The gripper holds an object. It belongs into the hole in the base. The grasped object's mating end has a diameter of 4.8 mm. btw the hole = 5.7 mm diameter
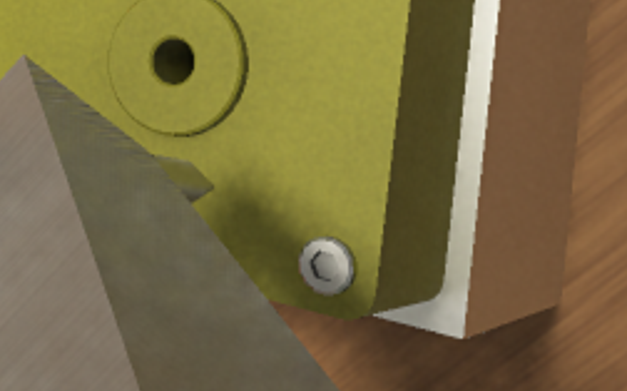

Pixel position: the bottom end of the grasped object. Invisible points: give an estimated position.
[211, 186]
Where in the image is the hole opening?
[172, 61]
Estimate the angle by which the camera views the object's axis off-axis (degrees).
25.4°
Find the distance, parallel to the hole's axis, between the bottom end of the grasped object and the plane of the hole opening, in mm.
14.4 mm
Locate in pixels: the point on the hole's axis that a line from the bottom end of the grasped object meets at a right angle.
[121, 51]
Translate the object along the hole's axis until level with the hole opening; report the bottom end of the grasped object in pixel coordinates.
[258, 187]
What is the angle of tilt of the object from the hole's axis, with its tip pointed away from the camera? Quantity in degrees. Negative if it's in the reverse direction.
-3.2
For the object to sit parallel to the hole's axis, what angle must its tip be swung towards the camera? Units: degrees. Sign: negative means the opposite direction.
-3.2
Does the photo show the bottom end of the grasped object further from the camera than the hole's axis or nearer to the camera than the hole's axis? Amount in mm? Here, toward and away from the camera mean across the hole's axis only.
nearer, 12.1 mm
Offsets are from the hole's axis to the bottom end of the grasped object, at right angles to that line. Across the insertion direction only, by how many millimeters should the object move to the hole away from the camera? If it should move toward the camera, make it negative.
+12.1 mm
